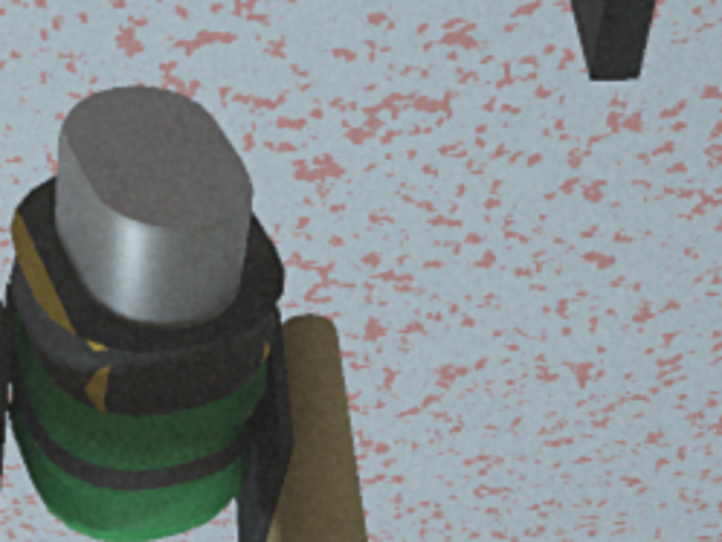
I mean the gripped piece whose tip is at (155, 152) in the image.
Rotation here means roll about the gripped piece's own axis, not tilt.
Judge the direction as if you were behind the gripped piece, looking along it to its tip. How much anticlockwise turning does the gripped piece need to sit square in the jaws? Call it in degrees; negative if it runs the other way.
+20
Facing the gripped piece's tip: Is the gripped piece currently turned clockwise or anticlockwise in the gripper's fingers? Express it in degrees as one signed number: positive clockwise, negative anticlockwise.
-20
